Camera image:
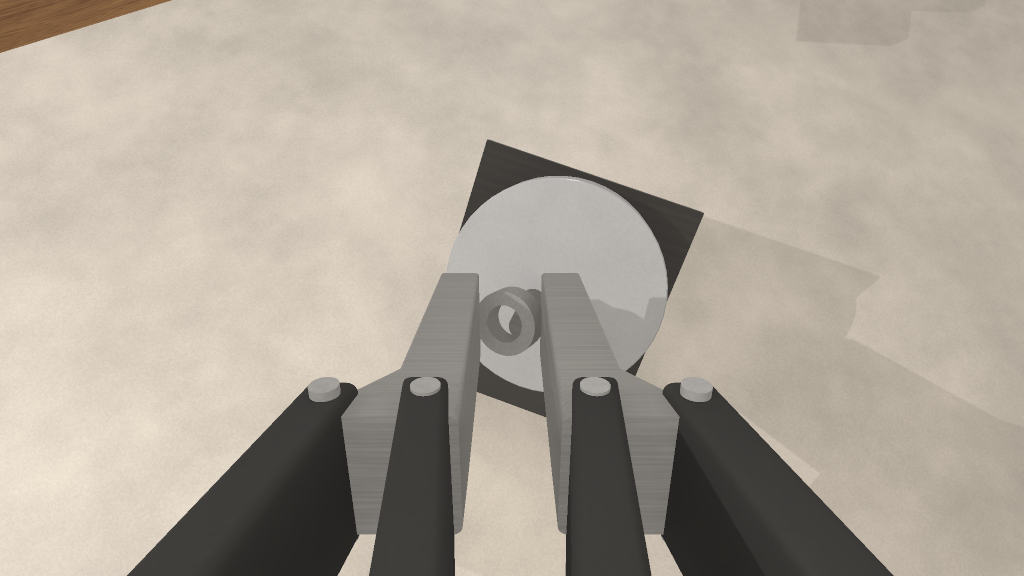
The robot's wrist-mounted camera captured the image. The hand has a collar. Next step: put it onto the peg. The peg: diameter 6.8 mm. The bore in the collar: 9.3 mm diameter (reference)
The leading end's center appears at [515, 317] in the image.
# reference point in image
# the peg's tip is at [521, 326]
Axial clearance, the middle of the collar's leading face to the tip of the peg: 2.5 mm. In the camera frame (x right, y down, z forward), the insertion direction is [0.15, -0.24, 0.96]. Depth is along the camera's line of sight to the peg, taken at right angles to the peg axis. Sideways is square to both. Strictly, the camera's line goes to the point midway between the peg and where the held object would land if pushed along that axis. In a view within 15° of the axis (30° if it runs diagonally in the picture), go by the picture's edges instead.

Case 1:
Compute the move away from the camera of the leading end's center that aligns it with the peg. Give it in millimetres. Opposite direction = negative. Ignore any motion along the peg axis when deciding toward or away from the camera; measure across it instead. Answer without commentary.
+2
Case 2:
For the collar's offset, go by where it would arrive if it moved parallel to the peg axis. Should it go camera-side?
No.
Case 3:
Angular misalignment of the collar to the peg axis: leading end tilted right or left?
right
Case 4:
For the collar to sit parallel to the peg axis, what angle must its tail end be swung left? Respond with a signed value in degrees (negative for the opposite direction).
-16
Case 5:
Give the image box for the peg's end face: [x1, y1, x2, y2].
[508, 314, 534, 339]
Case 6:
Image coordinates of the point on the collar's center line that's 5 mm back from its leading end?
[506, 322]
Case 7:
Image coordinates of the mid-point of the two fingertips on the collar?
[510, 315]
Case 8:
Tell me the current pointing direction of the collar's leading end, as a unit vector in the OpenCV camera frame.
[0.44, -0.21, 0.88]
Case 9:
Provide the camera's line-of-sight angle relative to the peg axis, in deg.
19°
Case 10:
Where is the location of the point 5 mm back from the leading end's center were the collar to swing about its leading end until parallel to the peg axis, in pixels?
[512, 323]
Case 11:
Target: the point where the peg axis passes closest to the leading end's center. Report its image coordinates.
[520, 329]
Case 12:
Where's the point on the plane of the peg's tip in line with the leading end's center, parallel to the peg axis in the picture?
[516, 314]
